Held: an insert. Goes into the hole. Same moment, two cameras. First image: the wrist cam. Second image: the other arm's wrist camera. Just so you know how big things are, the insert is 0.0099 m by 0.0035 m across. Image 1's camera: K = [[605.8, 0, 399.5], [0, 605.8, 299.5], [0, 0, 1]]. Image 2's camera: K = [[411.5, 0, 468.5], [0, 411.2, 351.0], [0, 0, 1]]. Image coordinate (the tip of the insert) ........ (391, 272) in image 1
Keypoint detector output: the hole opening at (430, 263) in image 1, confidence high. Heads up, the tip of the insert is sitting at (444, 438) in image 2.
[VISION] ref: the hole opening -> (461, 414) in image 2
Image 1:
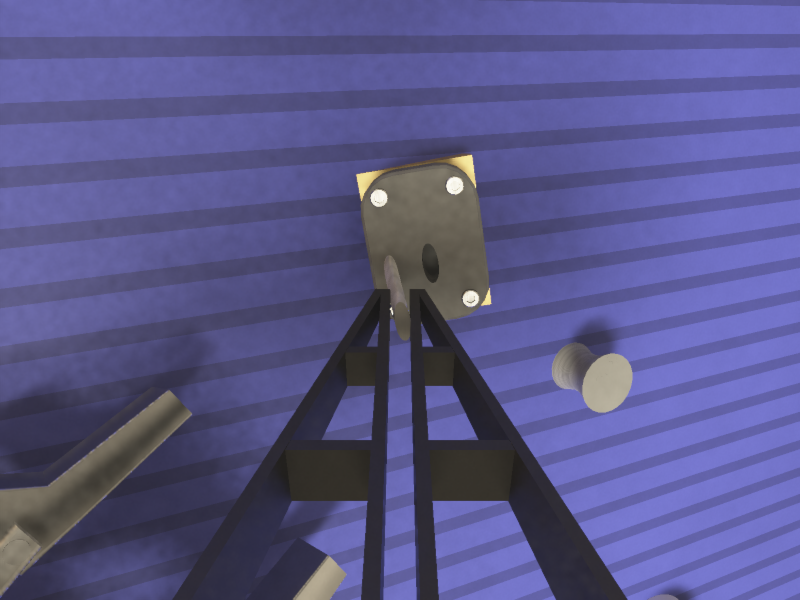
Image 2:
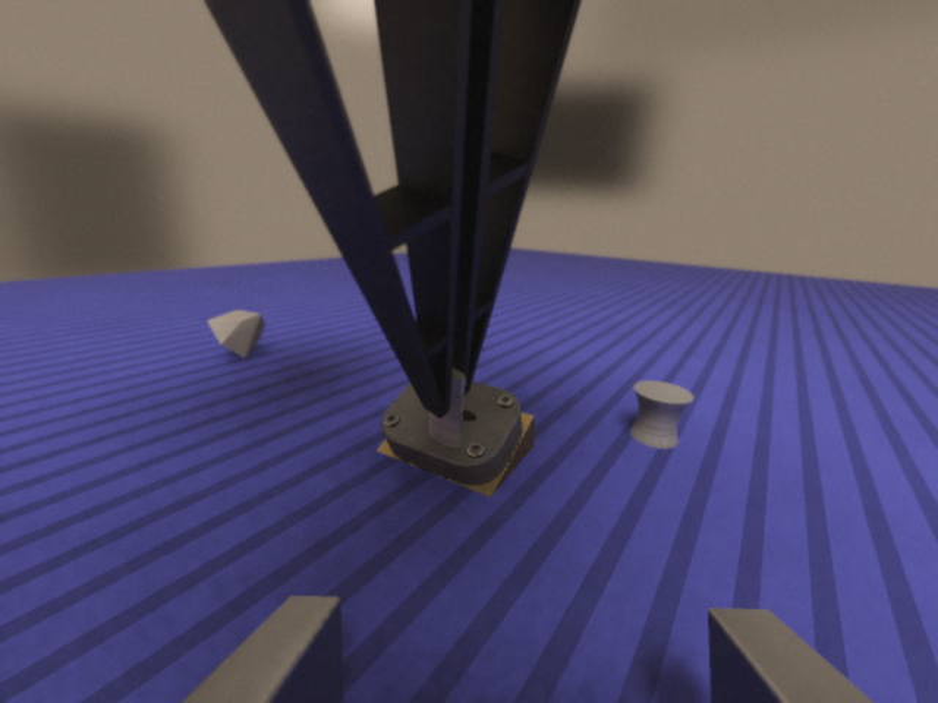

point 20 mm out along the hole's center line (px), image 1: (431, 283)
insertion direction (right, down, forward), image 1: [0.04, -0.29, 0.96]
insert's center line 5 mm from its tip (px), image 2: (444, 426)
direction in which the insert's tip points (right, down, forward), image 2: [-0.07, 0.77, 0.64]
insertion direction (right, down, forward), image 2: [0.17, 0.76, 0.63]
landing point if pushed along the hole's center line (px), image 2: (445, 440)
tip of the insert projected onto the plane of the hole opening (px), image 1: (391, 271)

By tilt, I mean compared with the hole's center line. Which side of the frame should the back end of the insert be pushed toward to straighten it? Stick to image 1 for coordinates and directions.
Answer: Left

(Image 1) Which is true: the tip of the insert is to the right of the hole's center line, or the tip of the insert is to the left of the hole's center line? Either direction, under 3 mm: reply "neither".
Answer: left

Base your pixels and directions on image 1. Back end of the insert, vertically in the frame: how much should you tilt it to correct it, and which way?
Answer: 10°, up

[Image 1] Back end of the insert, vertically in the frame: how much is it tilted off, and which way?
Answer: 10°, down

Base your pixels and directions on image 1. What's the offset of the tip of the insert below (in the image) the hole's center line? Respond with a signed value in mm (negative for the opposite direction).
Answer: 2

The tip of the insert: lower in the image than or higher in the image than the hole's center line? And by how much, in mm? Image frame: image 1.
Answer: 2 mm lower

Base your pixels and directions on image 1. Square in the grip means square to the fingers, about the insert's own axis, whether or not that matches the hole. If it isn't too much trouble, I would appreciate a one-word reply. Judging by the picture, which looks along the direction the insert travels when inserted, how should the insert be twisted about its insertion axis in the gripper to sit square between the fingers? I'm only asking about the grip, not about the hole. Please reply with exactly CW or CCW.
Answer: CW

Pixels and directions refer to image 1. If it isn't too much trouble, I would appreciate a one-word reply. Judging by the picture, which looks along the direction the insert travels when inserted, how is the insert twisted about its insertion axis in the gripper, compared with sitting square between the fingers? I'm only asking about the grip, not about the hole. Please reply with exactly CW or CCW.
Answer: CCW

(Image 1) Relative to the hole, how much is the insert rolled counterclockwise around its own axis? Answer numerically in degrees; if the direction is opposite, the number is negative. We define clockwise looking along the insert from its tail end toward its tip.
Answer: -1

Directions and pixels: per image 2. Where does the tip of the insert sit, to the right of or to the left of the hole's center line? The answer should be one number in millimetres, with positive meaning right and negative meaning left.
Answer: -7

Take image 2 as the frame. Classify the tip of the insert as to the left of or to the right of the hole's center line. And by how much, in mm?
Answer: 7 mm left
